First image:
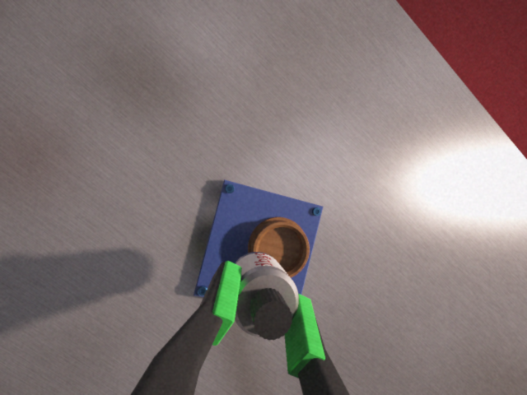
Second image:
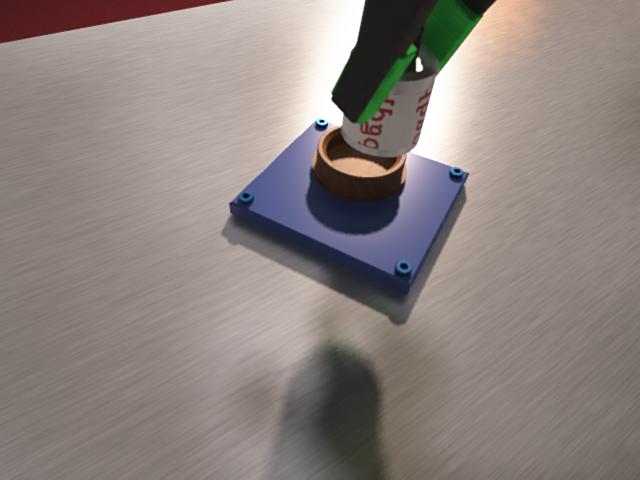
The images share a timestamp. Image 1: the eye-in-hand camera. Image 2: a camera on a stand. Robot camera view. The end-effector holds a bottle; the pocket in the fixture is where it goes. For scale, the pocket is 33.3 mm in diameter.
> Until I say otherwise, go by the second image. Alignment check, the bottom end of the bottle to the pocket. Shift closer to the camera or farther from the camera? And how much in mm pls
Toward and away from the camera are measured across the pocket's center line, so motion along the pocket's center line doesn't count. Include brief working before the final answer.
The second image: leading end at [379, 136], pocket at [362, 148]
The first image: leading end at [255, 276], pocket at [282, 251]
Let g be the gap along the axis, d the offset away from the second image's camera, and s the offset to the right in the second image
s ≈ 6.3 mm
In the second image it looks 5.3 mm out along the axis: 0.81 g + 0.59 d - 0.01 s = 5.3
In the first image it looks 21.5 mm across the axis (down is positive): -0.75 d + 0.66 s = 21.5
Solving: g = 23.5 mm, d = -23.1 mm
=> Farther, 23.1 mm
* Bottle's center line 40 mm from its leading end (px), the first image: [270, 312]
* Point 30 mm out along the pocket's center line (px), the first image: [295, 264]
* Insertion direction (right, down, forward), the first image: [-0.19, -0.01, 0.98]
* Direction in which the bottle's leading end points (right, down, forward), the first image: [-0.20, -0.01, 0.98]
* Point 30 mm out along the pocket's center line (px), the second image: [371, 89]
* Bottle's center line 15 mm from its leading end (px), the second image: [385, 102]
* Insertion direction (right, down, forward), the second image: [-0.06, 0.66, 0.74]
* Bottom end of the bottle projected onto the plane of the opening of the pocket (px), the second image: [370, 182]
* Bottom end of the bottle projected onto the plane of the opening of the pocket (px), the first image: [250, 264]

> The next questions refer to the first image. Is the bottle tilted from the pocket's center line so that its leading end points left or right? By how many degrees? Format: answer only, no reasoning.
0°

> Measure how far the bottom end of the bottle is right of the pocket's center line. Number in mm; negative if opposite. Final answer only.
-22.5

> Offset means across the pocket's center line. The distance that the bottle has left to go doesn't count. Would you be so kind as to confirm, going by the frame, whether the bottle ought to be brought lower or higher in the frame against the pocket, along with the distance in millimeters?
Higher, 8.0 mm

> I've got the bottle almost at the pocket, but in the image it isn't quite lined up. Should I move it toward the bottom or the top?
top
